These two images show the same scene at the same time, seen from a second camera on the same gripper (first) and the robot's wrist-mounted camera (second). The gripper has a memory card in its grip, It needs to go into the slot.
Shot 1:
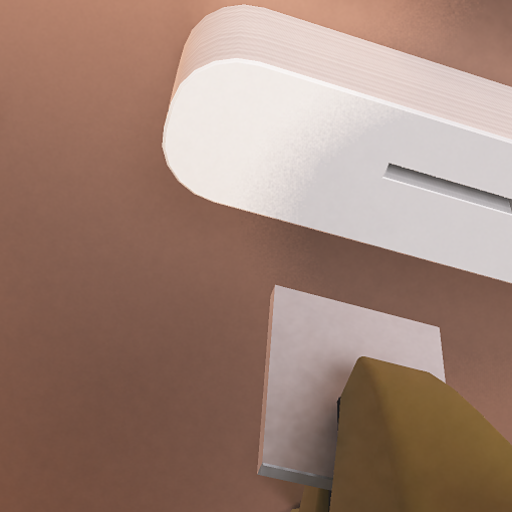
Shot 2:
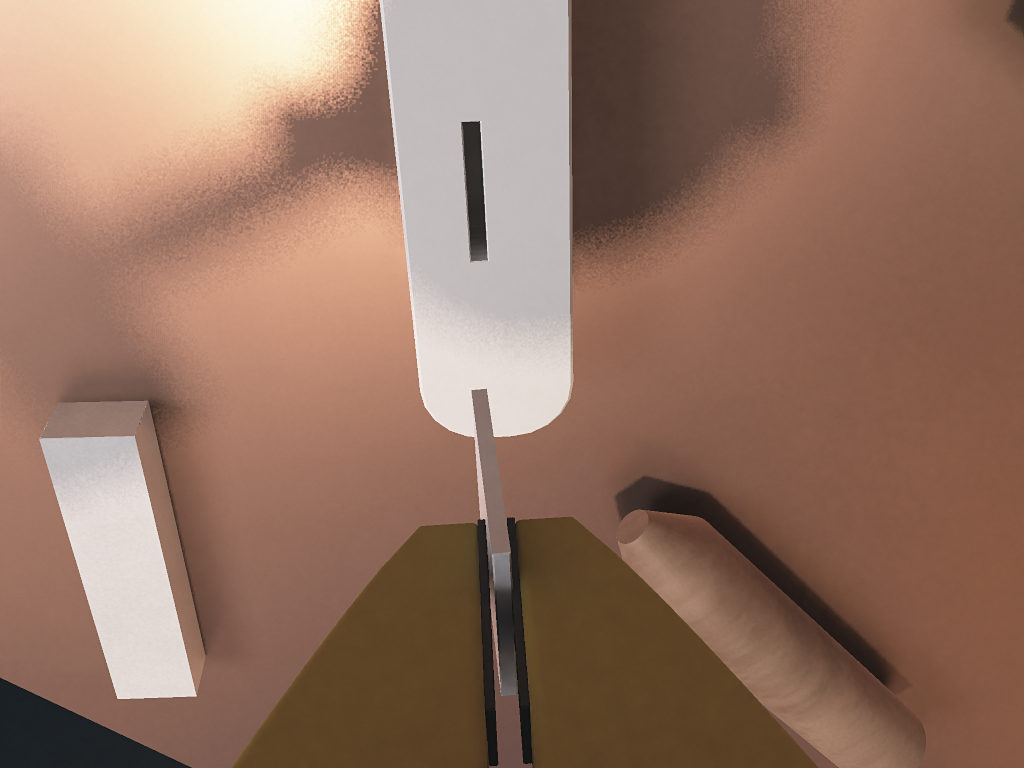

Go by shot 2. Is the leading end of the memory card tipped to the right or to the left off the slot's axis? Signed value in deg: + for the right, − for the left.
-3
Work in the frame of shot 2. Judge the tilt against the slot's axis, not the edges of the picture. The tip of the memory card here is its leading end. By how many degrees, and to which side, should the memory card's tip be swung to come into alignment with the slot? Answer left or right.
3 degrees, right
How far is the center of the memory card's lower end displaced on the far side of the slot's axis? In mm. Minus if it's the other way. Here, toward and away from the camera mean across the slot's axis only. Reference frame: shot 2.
19.8
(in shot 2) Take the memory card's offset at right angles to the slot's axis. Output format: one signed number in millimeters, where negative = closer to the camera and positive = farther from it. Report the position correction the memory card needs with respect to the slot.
-19.8
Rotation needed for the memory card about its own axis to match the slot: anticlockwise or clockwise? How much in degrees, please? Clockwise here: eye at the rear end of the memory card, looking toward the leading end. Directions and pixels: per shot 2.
0°
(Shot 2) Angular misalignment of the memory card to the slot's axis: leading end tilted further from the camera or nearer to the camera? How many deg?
0°
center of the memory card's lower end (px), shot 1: (356, 311)
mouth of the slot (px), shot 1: (451, 189)
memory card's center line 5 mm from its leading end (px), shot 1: (356, 335)
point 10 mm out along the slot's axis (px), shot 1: (458, 220)
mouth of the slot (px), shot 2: (475, 194)
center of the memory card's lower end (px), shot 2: (483, 458)
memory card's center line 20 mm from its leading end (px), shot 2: (496, 557)
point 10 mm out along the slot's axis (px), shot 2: (477, 221)
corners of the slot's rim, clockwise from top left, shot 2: (462, 122), (480, 121), (487, 260), (471, 261)
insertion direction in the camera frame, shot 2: [-0.05, -0.57, 0.82]
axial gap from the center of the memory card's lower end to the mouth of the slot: 44.1 mm
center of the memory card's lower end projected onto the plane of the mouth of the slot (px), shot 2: (475, 299)
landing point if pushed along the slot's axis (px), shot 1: (348, 153)
